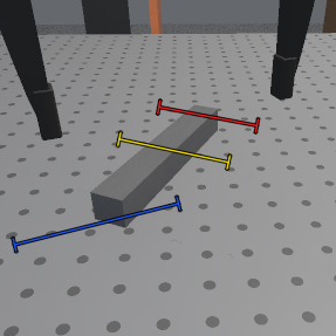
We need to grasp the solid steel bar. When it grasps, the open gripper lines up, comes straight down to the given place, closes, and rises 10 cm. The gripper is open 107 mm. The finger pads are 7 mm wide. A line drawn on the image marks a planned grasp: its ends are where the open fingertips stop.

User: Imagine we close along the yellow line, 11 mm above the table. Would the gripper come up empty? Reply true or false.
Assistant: false
